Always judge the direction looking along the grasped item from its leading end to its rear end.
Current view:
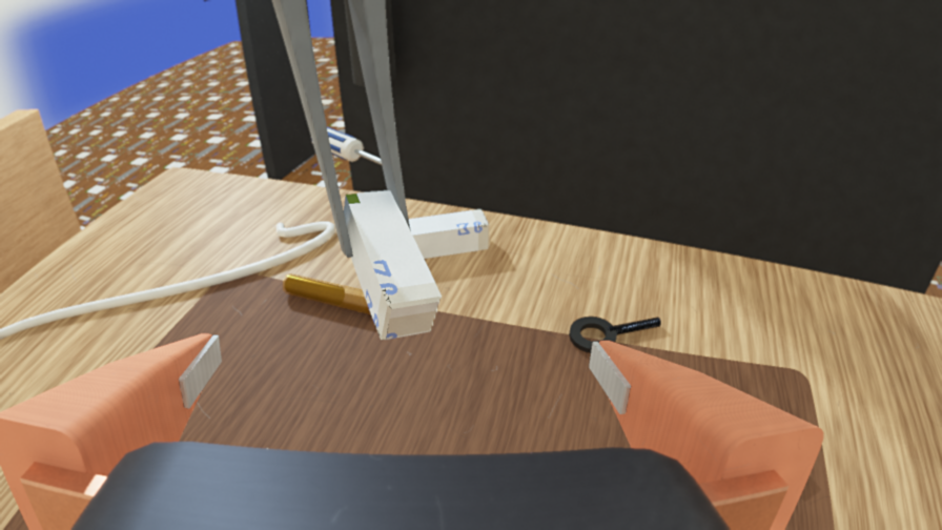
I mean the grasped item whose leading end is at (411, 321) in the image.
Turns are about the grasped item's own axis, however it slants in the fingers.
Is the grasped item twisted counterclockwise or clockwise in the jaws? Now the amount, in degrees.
clockwise, 10 degrees

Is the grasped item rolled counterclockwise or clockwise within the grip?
clockwise

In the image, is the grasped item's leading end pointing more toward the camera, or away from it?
toward
